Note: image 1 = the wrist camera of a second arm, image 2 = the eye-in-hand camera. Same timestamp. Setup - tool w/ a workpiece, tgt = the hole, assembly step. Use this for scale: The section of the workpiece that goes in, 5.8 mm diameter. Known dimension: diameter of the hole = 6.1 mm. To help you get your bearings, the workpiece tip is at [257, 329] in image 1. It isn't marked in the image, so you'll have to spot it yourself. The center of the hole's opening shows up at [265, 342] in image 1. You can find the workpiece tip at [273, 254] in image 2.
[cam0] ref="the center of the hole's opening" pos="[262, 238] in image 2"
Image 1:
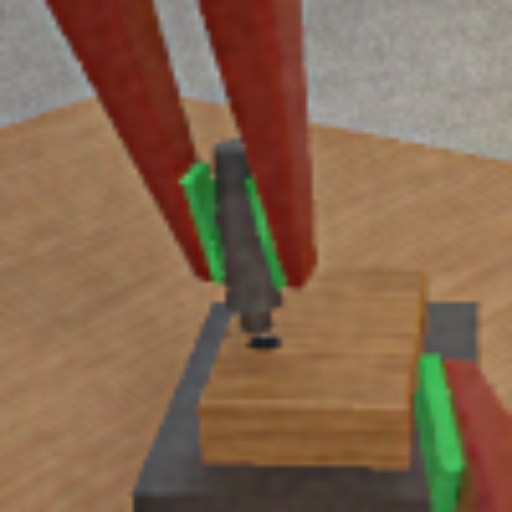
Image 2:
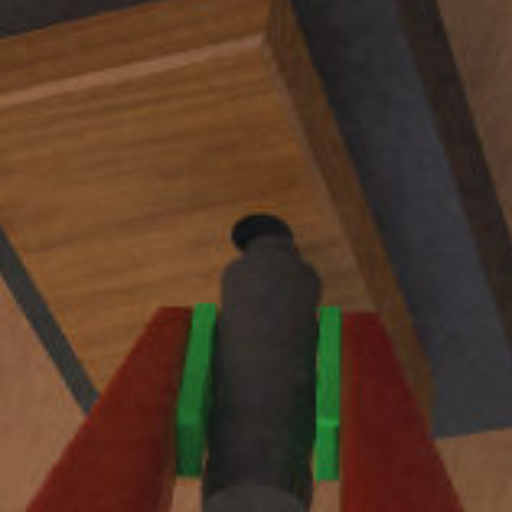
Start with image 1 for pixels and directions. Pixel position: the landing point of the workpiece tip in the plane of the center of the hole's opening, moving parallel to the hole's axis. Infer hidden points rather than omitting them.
[258, 341]
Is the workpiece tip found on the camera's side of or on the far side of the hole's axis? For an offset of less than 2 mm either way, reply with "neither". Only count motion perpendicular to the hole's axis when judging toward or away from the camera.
neither
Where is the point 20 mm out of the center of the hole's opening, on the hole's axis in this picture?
[258, 240]
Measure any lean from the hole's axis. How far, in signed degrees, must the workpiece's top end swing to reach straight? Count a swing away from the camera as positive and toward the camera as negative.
-5°
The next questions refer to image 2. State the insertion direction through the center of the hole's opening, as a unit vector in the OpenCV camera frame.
[0.08, -0.70, 0.71]
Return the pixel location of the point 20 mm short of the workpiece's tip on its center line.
[263, 398]
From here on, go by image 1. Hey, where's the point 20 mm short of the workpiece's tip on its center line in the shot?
[247, 223]
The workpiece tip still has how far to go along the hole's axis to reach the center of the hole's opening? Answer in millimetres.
2.5 mm
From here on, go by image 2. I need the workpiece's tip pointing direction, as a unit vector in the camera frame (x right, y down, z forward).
[0.02, -0.75, 0.67]
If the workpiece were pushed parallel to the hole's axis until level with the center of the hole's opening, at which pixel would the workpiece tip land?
[275, 238]
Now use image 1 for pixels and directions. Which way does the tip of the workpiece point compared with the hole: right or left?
Right
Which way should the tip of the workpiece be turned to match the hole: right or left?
Left
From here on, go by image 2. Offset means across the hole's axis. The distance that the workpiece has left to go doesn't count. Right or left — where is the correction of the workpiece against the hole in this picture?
Left
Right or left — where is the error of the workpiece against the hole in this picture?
Right
